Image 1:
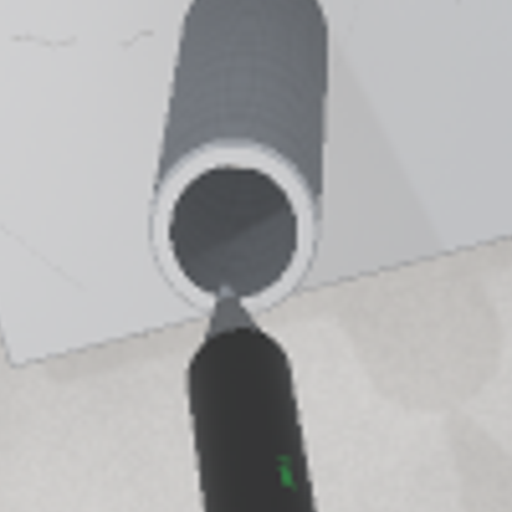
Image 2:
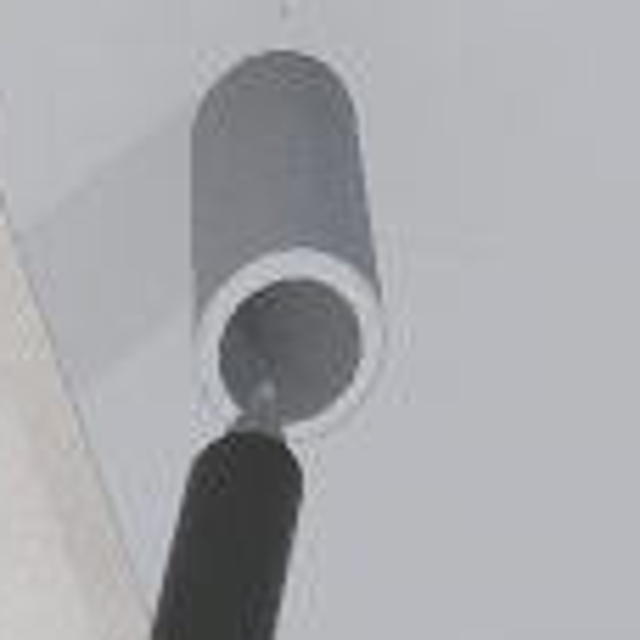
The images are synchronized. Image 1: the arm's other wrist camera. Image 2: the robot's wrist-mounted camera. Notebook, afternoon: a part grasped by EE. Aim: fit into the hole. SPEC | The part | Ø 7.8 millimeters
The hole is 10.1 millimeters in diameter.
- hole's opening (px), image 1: (233, 232)
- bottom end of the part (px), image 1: (224, 289)
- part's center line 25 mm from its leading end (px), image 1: (254, 480)
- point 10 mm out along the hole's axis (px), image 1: (227, 284)
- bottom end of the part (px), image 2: (266, 387)
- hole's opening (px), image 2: (289, 352)
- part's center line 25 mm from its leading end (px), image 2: (220, 600)
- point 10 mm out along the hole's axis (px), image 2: (294, 409)
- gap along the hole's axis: 6.5 mm
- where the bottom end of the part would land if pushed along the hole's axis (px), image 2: (264, 349)
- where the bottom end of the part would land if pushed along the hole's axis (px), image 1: (228, 256)
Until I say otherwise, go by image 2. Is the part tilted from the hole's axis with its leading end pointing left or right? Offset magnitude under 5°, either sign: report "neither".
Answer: right
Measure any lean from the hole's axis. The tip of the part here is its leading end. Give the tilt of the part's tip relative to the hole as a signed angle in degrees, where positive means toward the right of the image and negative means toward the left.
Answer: +9°
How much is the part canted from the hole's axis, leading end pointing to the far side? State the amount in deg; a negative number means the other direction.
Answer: -7
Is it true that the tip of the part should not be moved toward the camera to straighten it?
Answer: Yes
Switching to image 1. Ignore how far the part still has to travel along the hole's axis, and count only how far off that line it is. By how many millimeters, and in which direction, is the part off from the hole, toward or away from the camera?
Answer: 1.8 mm away from the camera
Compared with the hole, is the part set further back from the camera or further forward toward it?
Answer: Further back
